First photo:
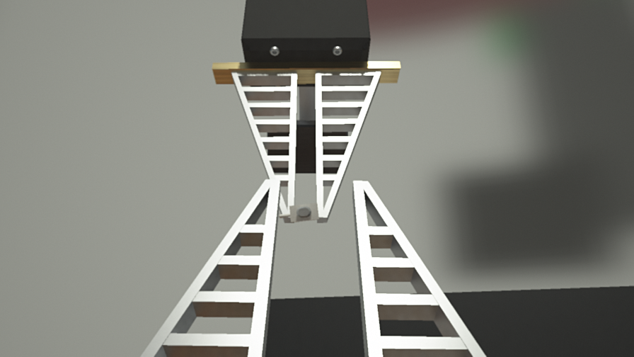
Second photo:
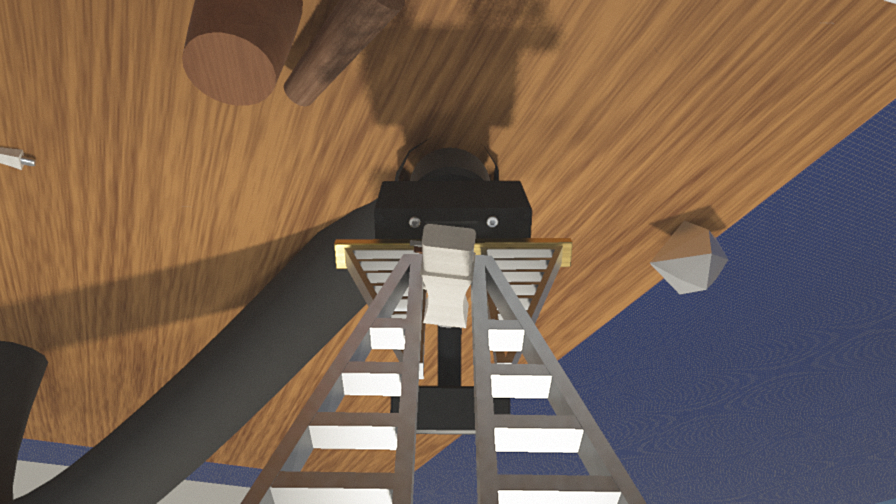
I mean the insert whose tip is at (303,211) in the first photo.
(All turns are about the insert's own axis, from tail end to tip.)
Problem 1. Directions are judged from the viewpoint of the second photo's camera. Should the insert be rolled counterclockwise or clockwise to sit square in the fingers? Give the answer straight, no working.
counterclockwise
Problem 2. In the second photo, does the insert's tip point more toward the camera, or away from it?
away
